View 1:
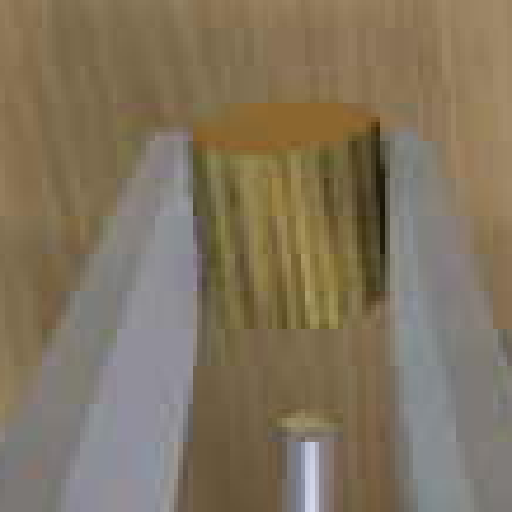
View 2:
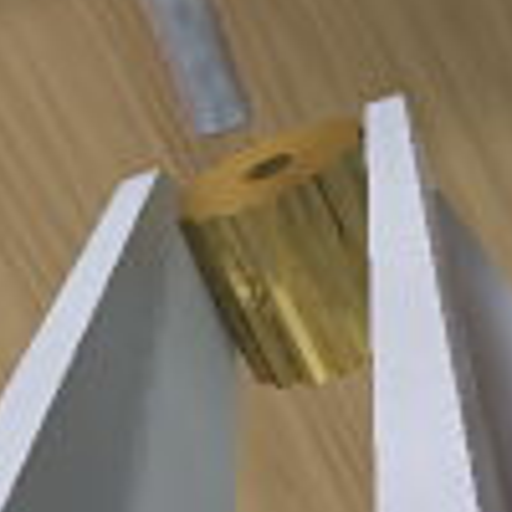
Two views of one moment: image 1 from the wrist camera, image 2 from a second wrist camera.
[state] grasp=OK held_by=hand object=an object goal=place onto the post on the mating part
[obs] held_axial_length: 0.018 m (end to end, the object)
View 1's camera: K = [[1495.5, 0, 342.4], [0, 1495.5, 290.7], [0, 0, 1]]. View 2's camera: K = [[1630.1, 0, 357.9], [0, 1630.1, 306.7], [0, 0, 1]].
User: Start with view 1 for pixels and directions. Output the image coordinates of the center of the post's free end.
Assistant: [304, 423]
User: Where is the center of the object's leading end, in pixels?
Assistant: [300, 292]
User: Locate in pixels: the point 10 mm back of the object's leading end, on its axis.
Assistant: [289, 202]
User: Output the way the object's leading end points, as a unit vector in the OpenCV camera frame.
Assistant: [0.10, 0.92, 0.38]
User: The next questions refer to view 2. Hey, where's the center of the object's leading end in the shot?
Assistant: [267, 167]
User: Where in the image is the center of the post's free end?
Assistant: [225, 127]
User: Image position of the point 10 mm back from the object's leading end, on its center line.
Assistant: [310, 259]
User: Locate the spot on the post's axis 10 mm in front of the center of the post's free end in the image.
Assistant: [264, 234]
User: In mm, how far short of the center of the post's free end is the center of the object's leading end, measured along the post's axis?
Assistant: 8 mm
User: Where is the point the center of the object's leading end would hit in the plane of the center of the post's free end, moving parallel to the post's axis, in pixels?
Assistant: [237, 83]
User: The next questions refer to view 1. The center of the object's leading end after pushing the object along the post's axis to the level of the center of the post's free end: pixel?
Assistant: [301, 364]
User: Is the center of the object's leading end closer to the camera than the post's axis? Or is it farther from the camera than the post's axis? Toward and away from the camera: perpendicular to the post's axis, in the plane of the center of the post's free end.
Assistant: Farther
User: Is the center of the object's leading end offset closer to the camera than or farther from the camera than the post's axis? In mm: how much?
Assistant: 14 mm farther
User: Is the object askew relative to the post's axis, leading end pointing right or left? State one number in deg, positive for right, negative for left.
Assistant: 6
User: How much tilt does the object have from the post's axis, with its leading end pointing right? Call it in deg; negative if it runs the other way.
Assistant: 6
